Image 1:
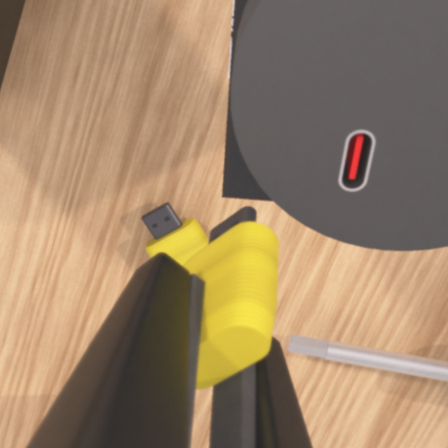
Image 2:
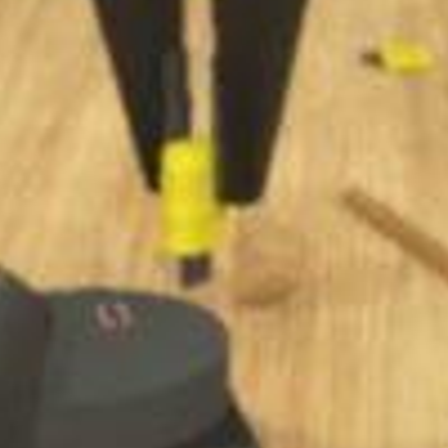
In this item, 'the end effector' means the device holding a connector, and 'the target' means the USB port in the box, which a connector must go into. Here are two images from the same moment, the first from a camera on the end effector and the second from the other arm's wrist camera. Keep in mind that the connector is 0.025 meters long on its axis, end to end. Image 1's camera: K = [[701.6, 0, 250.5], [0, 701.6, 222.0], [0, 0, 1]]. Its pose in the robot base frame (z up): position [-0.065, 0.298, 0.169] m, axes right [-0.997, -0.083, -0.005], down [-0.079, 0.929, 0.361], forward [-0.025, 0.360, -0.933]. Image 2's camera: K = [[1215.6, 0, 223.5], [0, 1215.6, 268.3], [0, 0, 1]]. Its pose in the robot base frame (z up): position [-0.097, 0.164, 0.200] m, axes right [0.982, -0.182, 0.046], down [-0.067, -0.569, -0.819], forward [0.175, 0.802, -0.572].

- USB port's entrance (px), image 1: (356, 161)
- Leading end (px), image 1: (233, 222)
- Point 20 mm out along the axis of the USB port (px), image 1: (372, 260)
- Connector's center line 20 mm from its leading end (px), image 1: (221, 327)
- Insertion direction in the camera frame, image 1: [0.03, -0.61, 0.79]
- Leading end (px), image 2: (196, 283)
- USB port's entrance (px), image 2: (113, 314)
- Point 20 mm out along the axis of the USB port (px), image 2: (108, 196)
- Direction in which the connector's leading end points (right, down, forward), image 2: [-0.01, 0.96, 0.29]
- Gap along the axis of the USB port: 0 mm
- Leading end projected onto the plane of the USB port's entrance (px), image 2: (196, 285)
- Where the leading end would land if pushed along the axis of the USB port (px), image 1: (233, 221)
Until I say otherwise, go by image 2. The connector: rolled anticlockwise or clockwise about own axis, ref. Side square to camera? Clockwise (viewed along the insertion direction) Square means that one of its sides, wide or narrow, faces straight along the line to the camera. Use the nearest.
Clockwise
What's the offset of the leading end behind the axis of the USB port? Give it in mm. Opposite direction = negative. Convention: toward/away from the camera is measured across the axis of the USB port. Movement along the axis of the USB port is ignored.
14
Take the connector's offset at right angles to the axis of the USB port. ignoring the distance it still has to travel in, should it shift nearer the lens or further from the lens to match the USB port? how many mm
nearer the lens, 14 mm
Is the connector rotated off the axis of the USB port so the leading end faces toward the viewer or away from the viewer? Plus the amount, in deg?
Toward, 1 degree
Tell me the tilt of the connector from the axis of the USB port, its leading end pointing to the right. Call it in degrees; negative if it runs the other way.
-1
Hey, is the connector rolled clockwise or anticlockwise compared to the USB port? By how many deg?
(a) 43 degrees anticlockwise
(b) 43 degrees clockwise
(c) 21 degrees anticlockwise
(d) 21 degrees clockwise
b
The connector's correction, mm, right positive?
-14 mm
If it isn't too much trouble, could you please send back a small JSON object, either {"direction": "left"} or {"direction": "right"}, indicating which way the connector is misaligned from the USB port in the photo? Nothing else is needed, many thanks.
{"direction": "right"}
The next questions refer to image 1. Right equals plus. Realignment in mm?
17 mm
